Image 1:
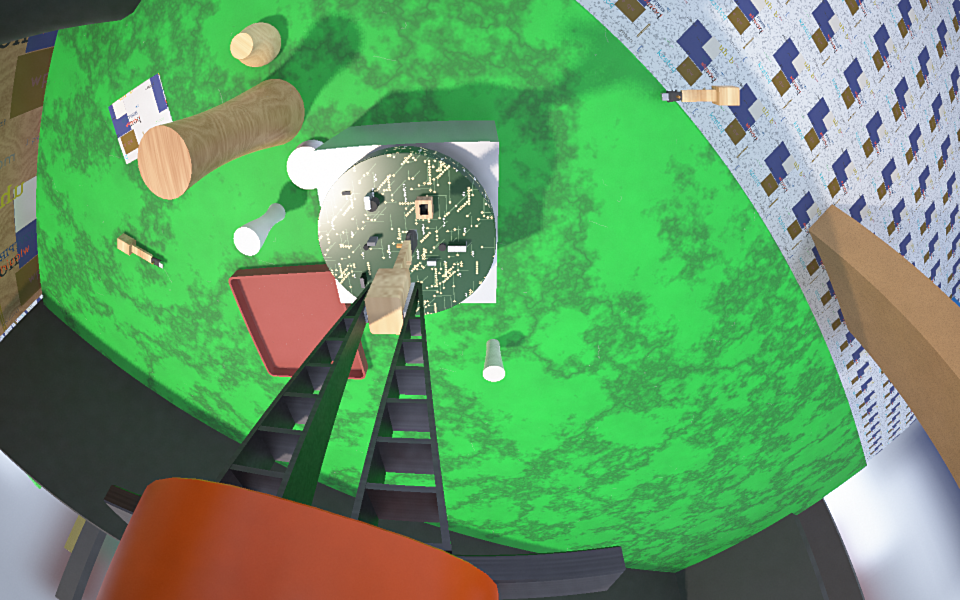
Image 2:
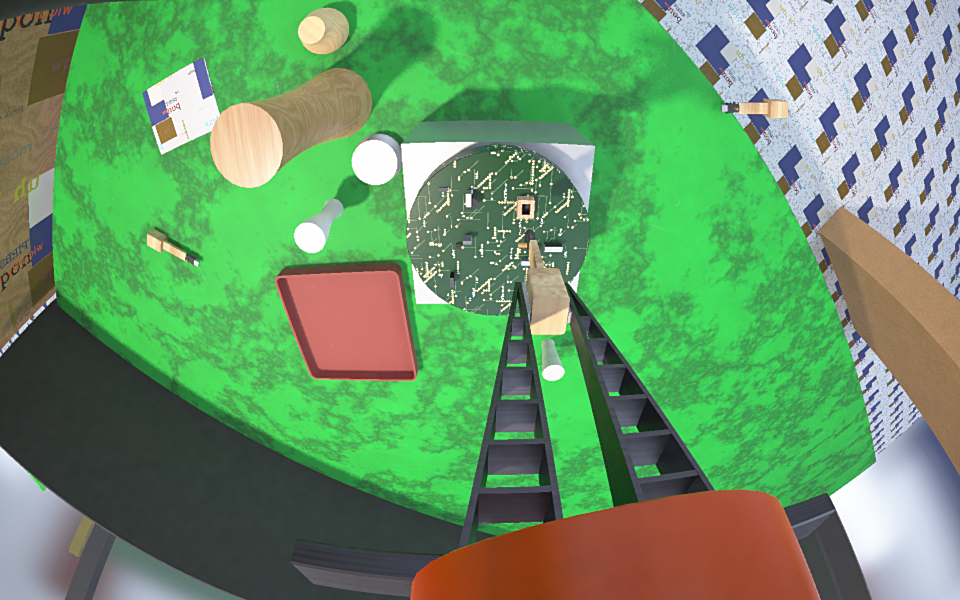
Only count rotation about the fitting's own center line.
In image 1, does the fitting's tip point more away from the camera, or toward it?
away

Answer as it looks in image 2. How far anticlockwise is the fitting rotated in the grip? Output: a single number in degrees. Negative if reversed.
-0.3

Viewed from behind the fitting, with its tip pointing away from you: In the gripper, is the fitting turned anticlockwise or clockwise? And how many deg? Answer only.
0.3° clockwise
